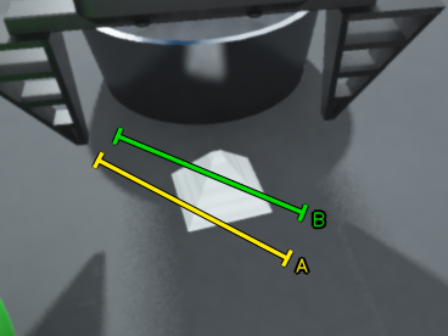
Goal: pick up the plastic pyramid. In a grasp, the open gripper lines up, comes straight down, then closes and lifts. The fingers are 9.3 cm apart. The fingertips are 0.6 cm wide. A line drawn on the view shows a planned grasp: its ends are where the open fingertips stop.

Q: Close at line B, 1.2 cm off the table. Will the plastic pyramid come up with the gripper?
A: No.
